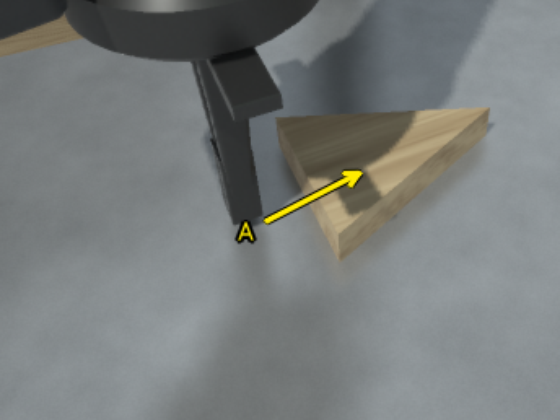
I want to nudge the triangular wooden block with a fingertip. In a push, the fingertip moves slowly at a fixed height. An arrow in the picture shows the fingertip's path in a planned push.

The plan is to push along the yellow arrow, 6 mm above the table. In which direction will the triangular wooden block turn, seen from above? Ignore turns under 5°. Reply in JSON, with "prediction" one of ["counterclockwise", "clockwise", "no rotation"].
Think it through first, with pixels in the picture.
The push goes from (266, 221) to (359, 173).
In the picture, it goes mostly right.
The center of mass is at (371, 162). Projected to the push's height, it's at (371, 167).
The push's line passes through the center of mass.
Pushing right, through the center of mass, slides it with almost no turn.
Answer: {"prediction": "no rotation"}
